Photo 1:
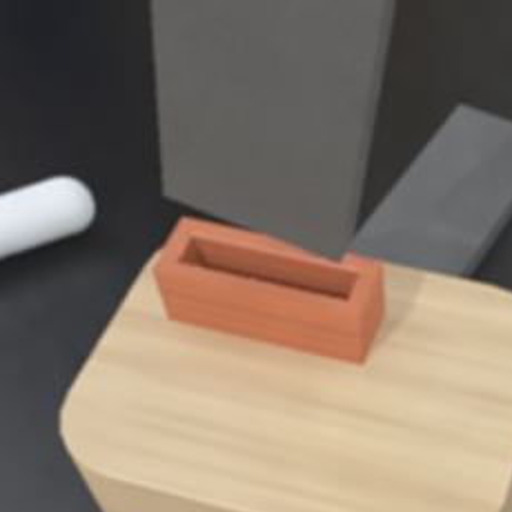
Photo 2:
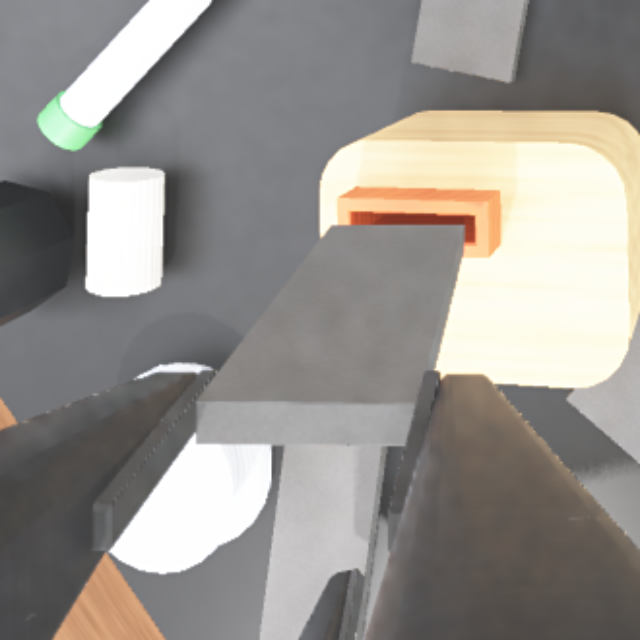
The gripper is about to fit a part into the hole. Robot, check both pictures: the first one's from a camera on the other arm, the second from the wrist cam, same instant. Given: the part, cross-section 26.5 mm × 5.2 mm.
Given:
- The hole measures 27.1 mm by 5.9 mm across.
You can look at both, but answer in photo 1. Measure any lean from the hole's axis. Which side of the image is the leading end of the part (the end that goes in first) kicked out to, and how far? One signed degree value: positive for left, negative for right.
10.0°
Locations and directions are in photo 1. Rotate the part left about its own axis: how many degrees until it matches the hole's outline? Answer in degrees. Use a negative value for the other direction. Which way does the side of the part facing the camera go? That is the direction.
-1.3
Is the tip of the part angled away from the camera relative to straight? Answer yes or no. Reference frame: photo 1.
yes
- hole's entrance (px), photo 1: [267, 265]
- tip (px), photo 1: [259, 218]
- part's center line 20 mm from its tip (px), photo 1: [265, 100]
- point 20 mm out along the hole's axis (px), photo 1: [246, 152]
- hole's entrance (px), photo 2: [411, 227]
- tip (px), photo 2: [397, 237]
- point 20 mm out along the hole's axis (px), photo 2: [378, 254]
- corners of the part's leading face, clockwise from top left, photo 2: [331, 224], [464, 224], [464, 251], [331, 250]
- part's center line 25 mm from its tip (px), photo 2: [379, 275]
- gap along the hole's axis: 9 mm
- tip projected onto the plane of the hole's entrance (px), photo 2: [411, 226]
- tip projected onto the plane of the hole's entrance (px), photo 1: [267, 264]
